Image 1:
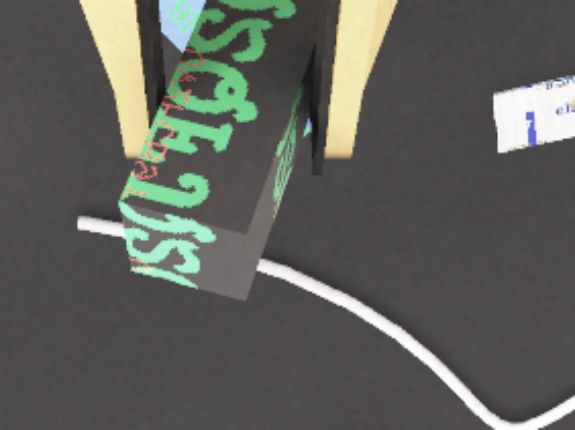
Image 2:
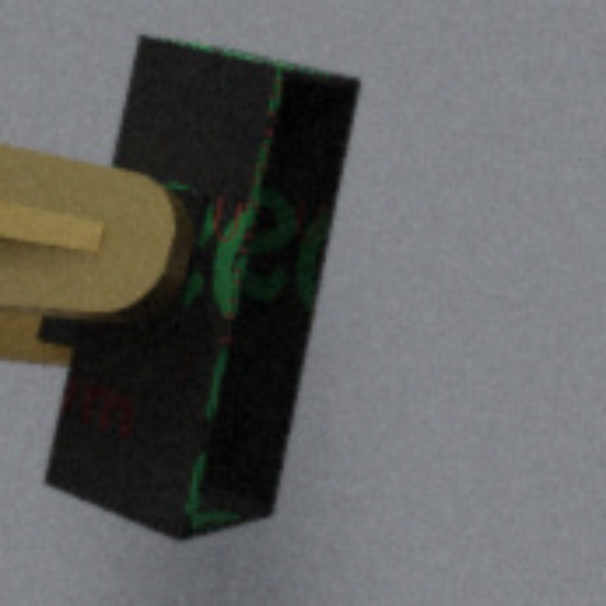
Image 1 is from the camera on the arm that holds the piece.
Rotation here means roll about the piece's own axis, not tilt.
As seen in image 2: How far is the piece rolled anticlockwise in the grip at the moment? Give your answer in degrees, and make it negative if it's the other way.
17.0

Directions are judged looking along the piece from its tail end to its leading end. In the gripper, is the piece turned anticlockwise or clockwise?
clockwise

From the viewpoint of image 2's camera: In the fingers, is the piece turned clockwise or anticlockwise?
anticlockwise
